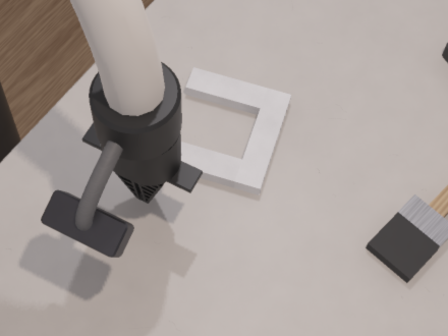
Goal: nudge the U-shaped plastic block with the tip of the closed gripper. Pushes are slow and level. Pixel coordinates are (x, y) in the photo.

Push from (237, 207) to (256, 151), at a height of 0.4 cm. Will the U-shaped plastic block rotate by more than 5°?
Yes
